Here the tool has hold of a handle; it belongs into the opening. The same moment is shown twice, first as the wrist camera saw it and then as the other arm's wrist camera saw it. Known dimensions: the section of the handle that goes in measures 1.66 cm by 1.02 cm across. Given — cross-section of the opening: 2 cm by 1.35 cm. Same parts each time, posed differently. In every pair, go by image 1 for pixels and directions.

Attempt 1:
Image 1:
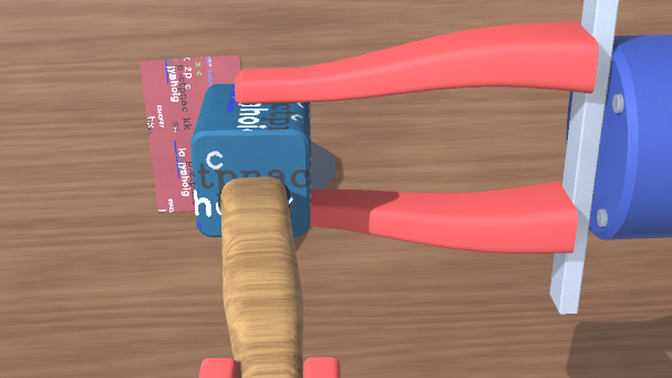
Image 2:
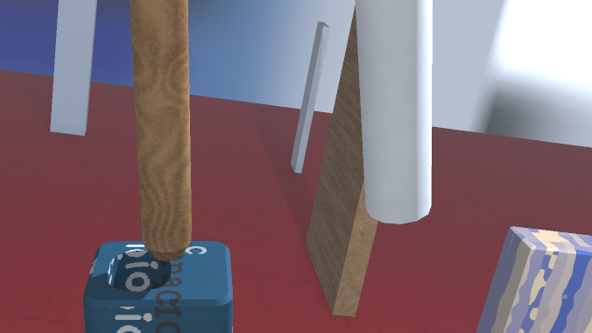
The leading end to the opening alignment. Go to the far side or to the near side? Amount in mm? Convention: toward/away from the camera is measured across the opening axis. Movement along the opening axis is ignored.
Far side, 6.1 mm

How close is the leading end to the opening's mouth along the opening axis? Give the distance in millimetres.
5.0 mm

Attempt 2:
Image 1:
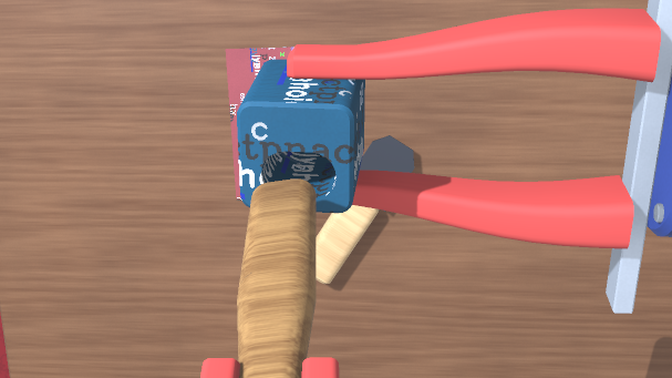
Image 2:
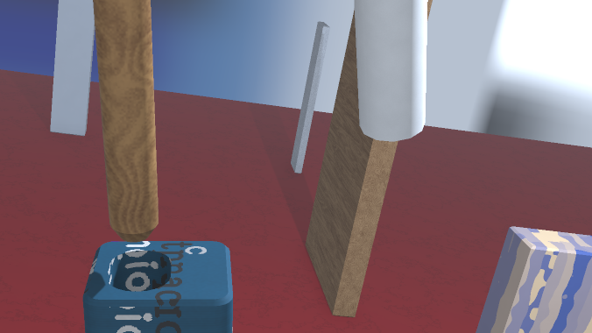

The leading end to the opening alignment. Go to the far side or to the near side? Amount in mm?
Near side, 1.9 mm

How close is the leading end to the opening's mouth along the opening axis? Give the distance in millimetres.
8.2 mm

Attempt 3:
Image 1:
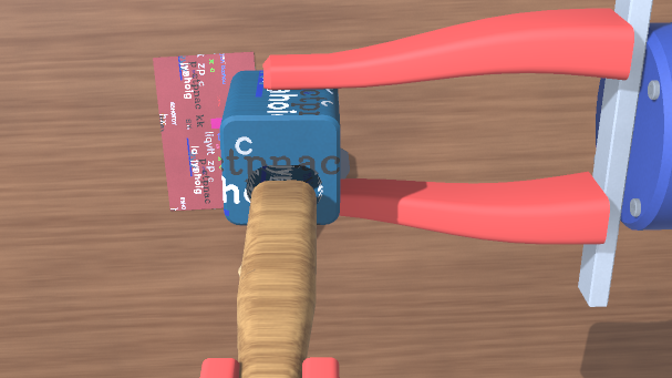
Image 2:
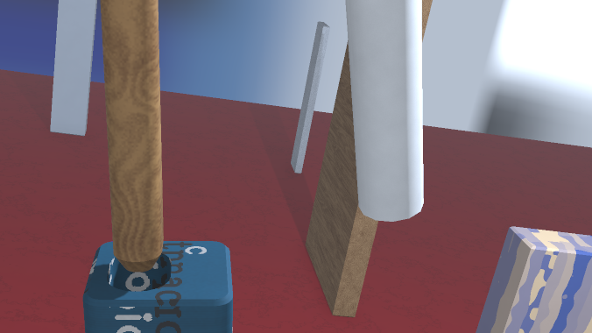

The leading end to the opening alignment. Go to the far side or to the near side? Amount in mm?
0.0 mm

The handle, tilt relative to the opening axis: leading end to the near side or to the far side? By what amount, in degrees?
0°

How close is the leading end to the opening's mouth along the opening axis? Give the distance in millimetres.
1.9 mm
